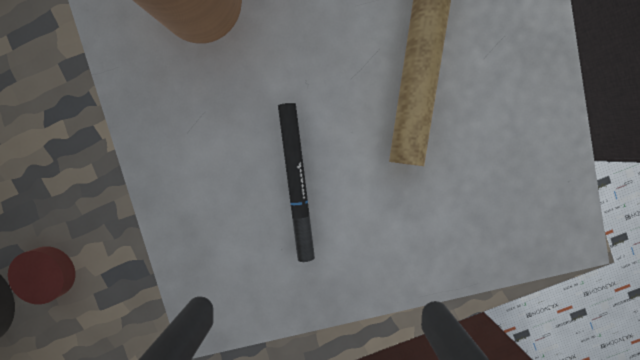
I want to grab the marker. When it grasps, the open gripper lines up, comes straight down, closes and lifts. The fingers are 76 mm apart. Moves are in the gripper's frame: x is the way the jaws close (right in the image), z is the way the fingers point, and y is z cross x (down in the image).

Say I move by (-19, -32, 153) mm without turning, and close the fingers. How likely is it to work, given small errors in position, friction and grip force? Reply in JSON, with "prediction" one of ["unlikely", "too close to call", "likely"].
{"prediction": "too close to call"}

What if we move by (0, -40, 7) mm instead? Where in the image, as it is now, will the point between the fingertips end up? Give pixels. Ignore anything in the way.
(319, 204)

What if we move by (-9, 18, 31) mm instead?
(300, 312)

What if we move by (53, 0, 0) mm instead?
(458, 316)
